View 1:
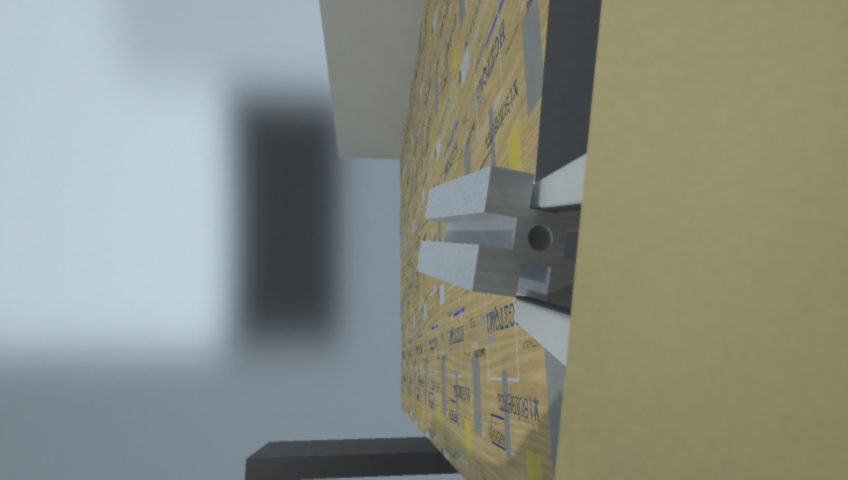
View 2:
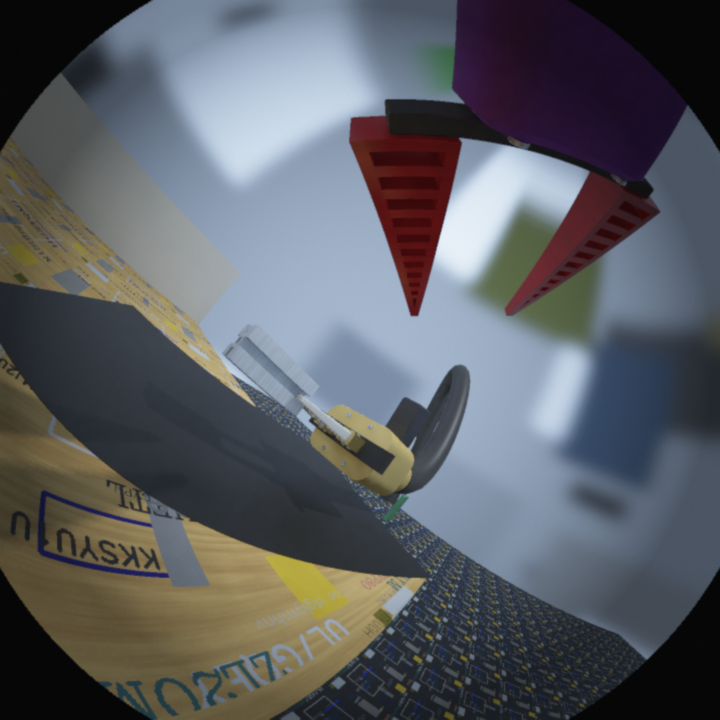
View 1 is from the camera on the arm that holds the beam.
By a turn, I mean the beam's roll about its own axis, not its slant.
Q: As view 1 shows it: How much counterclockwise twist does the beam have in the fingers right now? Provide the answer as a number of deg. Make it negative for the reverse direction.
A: -3
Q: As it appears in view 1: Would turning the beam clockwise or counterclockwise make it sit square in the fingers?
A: Counterclockwise
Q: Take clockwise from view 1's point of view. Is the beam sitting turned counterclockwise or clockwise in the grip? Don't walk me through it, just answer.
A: Clockwise
